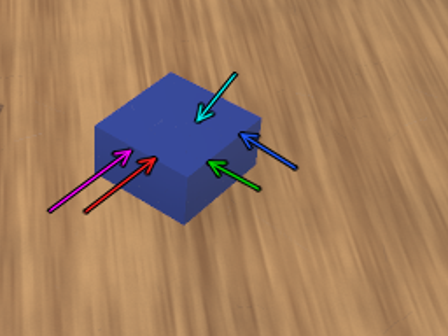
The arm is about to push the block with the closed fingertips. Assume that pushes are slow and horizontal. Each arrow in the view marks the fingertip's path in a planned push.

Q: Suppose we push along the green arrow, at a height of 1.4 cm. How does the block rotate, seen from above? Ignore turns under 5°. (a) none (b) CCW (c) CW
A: a
